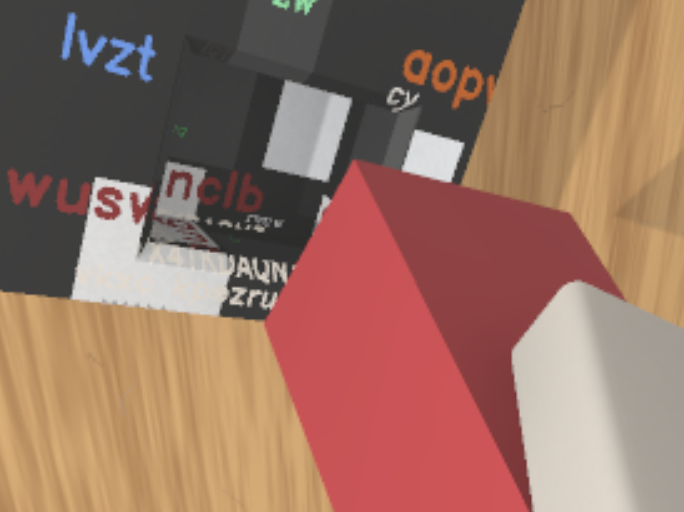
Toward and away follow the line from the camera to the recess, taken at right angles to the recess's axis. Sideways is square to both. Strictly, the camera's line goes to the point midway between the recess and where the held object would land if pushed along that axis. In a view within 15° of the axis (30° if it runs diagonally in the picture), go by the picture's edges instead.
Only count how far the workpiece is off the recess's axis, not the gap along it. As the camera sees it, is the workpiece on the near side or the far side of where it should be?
the far side
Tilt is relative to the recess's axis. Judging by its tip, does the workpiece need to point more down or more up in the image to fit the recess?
down
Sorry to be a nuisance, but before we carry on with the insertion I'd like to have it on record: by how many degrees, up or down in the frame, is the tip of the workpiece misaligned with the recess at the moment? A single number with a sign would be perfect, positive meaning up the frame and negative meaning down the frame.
+20°
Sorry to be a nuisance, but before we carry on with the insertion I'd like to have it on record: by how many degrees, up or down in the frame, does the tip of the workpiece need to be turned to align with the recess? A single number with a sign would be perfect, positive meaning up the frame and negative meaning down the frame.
-20°
